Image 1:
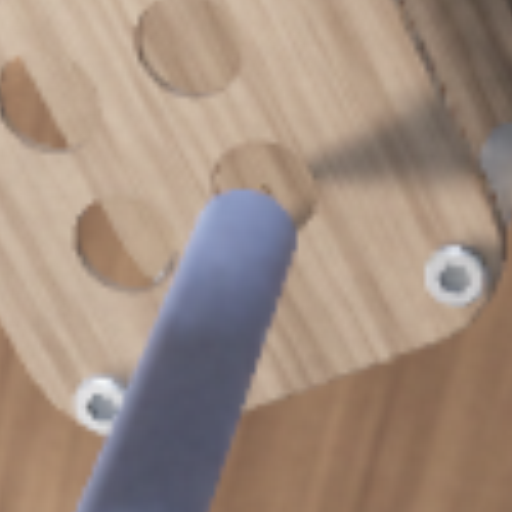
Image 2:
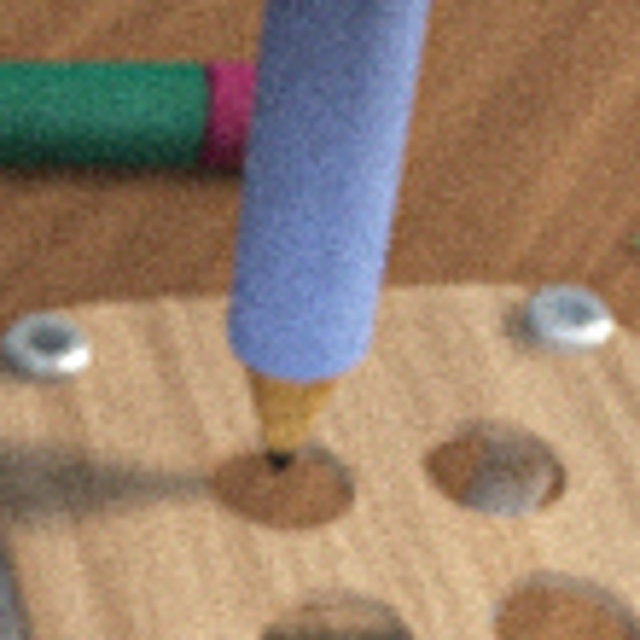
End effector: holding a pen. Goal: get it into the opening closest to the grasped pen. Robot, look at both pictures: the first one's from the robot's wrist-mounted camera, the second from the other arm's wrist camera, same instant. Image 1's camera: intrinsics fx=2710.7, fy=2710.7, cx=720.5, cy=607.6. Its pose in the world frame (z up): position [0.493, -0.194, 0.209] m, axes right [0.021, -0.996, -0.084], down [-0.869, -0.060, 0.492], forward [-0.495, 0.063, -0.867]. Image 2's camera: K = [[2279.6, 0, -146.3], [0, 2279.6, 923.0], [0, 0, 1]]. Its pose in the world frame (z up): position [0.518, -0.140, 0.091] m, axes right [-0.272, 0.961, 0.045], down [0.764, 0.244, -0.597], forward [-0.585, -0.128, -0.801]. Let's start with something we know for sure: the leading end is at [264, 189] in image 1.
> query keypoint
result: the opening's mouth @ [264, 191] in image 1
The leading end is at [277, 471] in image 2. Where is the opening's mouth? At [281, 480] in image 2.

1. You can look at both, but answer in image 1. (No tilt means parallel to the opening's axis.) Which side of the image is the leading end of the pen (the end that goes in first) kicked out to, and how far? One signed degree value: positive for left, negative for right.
5°
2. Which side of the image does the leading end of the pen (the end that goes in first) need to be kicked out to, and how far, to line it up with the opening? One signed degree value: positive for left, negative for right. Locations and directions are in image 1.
-5°
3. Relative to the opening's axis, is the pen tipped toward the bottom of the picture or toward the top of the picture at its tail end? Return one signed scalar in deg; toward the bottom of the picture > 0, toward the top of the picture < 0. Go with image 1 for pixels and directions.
2
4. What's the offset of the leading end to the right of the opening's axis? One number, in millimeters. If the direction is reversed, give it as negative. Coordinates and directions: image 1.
0.4
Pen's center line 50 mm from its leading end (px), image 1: [158, 471]
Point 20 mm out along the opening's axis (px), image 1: [205, 283]
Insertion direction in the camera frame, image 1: [0.08, -0.49, 0.87]
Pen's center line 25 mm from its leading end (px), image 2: [332, 91]
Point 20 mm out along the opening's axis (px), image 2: [353, 201]
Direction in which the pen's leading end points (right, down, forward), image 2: [0.03, 0.63, 0.77]
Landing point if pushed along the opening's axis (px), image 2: [274, 486]
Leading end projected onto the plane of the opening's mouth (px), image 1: [267, 184]
